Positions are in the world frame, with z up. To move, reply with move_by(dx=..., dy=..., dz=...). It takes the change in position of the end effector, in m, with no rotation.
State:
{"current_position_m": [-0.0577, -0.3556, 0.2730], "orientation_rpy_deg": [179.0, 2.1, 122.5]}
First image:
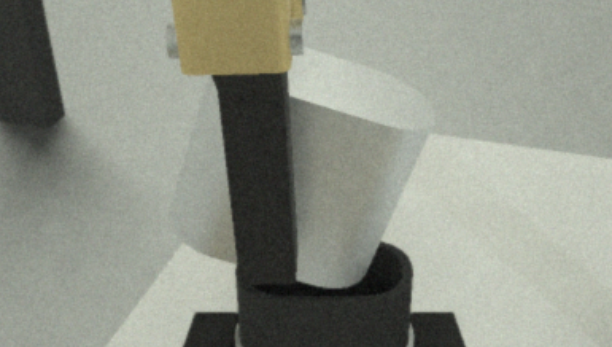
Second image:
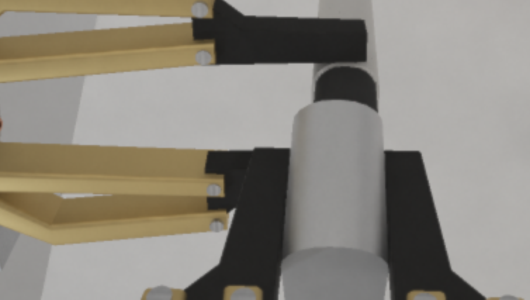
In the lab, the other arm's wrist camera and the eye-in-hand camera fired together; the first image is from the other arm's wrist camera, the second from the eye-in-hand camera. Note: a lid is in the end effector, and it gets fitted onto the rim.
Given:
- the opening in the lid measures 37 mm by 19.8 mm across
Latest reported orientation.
[179.0, 2.1, 122.5]

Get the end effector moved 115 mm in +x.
move_by(dx=0.1150, dy=0.0000, dz=0.0000)
